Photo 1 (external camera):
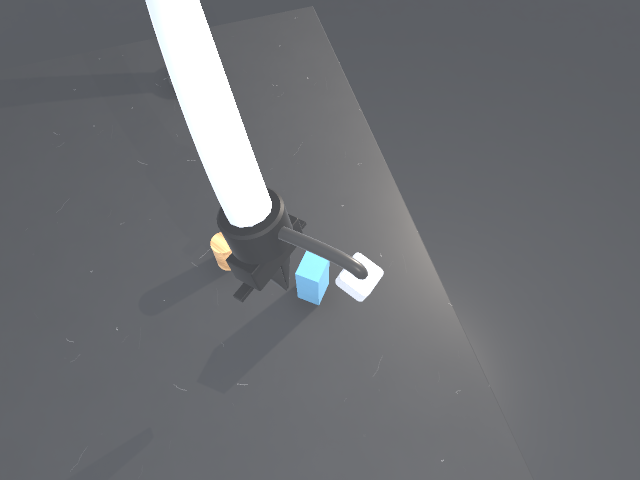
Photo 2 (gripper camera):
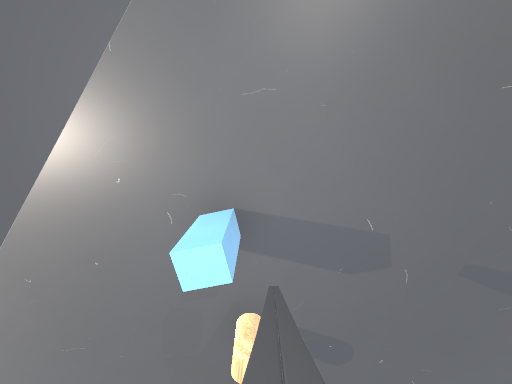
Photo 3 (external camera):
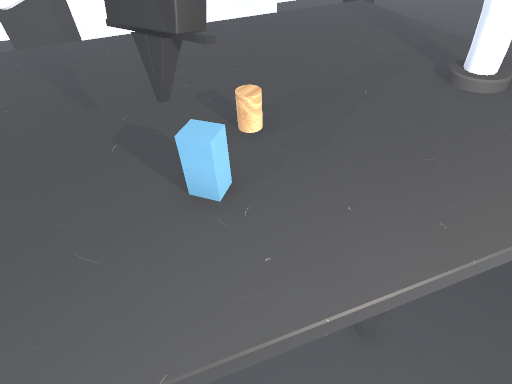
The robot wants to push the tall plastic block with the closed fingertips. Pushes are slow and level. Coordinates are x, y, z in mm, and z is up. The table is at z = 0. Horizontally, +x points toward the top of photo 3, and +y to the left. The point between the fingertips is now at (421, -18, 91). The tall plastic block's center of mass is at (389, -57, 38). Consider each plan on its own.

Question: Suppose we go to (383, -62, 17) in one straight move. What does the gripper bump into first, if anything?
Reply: The tall plastic block

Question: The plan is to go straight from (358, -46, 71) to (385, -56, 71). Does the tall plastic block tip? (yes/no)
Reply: yes

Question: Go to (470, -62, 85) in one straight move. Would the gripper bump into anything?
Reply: No

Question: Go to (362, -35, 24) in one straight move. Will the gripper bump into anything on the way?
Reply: Yes.
